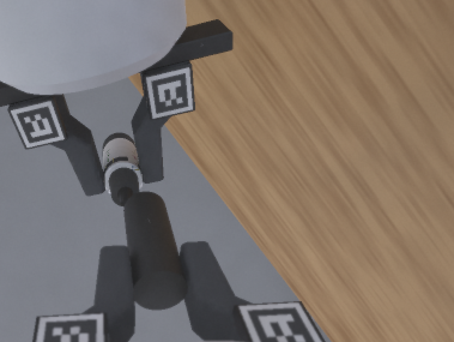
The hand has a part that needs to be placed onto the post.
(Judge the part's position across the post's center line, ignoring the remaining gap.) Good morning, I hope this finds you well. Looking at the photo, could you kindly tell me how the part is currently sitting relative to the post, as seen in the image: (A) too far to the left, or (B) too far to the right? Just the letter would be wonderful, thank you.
B

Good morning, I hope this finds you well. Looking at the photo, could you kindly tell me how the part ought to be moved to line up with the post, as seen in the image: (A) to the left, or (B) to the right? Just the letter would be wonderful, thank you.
A

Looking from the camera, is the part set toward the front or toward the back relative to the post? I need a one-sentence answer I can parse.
It is set toward the back.

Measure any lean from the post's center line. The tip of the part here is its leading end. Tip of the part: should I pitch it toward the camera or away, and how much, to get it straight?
Away, 3°

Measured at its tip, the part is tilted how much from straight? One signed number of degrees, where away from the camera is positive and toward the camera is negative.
-3°

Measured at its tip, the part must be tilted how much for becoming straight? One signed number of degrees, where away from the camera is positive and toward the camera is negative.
+3°
